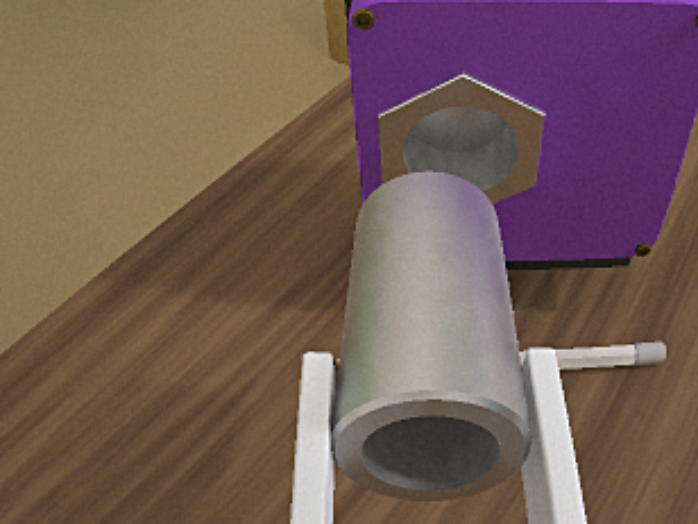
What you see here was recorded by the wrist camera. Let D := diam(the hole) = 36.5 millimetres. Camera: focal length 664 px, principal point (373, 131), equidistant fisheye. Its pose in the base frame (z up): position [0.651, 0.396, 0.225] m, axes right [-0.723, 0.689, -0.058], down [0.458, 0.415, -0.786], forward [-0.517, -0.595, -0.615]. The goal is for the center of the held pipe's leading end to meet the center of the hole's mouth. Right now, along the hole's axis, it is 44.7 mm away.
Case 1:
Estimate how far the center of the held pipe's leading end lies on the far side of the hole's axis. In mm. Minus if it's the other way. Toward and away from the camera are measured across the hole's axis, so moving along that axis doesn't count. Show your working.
Leading end at (427, 232), hole at (460, 153)
Gap along the axis ≈ 44.7 mm
Pushed straight in, it lands at (426, 124)
Its miss has a component of 30.3 px closer to the camera
Scale that way ≈ 2.52 px/mm
Offset = 30.3 / 2.52 = 12.0 mm
Final answer: -12.0
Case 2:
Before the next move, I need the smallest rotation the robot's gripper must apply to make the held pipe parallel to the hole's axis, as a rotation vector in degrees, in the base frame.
[-6, 7, -1]
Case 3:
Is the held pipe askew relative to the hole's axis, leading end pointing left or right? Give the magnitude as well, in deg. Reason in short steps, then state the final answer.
Leading end at (427, 232)
50 mm back along its center line: (429, 386)
If it were straight, that would be at (425, 408)
The difference has a component of 5.4 px right
At about 5.01 px/mm, that's 5.4 / 5.01 = 1.1 mm
Its back end leans asin(1.1 / 50) = 1° that way, so its leading end points left
Final answer: left, 1 degree
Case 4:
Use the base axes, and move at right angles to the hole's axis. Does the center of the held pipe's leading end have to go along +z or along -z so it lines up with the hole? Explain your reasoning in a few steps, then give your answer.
Move right ≈ 10.2 mm, along [-0.68, 0.73, 0.04]
Move farther from the camera ≈ 12.0 mm, along [-0.03, 0.03, -1.00]
z: 10.2 × 0.04 + 12.0 × -1.0 = -11.6 mm
Final answer: -z
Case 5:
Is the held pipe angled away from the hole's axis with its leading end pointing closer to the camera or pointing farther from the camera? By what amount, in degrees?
farther, 9 degrees
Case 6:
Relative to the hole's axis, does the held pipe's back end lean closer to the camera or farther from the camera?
closer
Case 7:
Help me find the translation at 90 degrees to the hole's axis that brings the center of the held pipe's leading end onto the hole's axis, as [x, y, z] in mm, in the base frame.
[-7.2, 7.8, -11.6]
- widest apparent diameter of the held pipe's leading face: 142 px
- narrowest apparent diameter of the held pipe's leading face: 112 px
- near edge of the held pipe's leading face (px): (423, 171)
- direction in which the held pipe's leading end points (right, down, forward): [0.05, -0.48, 0.87]
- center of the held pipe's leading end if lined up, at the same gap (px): (467, 261)
